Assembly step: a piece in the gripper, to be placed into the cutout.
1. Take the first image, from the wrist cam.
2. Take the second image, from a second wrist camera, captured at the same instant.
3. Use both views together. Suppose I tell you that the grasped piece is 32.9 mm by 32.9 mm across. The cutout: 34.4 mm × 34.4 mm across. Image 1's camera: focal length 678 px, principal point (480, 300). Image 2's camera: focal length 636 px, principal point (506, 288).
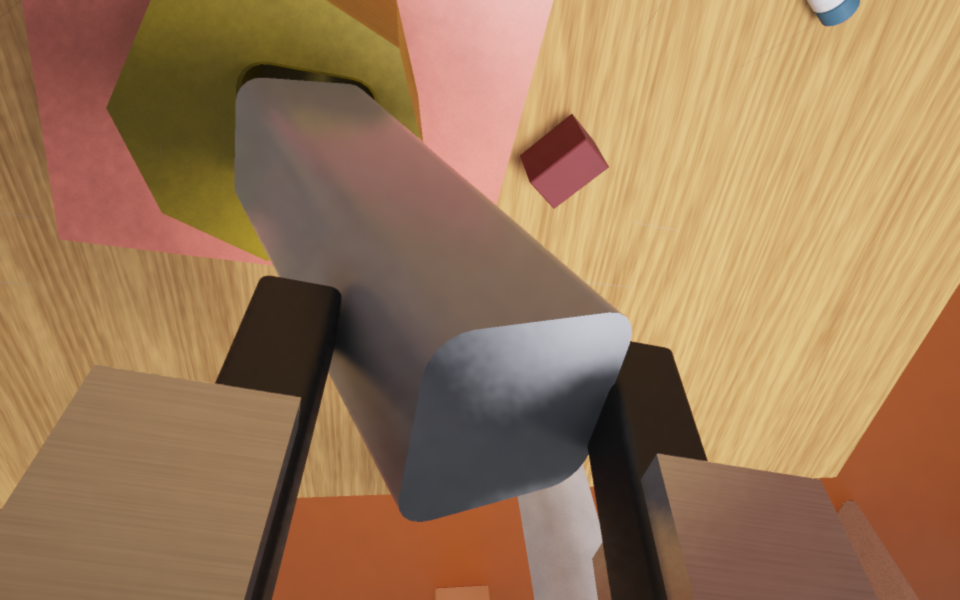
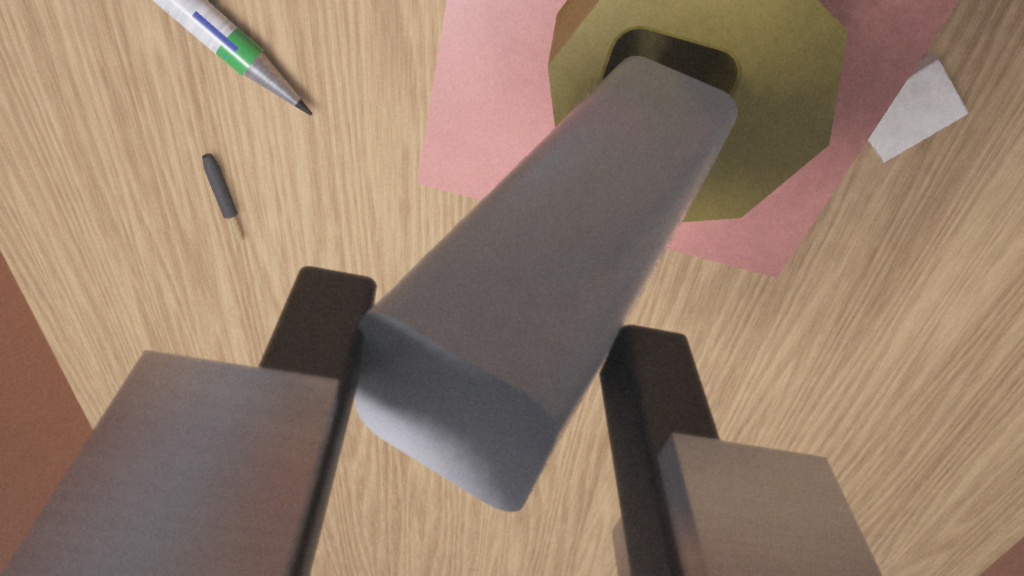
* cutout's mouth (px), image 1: (306, 136)
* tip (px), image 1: (302, 146)
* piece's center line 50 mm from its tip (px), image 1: (372, 235)
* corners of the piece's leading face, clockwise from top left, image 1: (236, 75), (371, 85), (357, 205), (233, 207)
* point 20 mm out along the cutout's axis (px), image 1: (299, 170)
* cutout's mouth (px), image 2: (659, 102)
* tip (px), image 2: (659, 130)
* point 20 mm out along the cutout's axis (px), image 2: (665, 134)
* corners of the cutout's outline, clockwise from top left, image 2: (621, 23), (747, 59), (693, 171), (581, 141)
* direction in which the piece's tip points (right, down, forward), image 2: [0.47, -0.58, 0.67]
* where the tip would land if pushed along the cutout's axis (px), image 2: (656, 111)
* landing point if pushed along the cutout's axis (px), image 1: (307, 126)
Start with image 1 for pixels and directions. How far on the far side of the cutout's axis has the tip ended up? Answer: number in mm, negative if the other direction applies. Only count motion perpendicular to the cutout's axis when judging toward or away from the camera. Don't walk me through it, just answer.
-2.7
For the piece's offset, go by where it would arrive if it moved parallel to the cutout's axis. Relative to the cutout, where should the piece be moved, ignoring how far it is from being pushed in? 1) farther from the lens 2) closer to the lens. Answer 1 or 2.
1
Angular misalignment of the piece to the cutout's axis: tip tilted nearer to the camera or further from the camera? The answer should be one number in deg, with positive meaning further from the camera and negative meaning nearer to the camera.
9
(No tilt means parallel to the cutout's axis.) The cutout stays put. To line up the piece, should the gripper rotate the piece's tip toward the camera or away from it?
Rotate the tip 9° toward the camera.
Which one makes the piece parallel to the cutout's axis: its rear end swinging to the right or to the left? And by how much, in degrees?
left, 19°
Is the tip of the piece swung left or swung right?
It's swung left.
